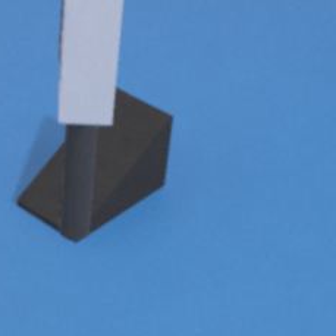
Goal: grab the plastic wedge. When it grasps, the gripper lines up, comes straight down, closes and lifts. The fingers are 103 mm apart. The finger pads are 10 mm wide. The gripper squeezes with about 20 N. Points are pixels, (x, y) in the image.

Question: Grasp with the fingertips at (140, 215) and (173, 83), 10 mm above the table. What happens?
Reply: A finger catches its edge, and pushes it aside.
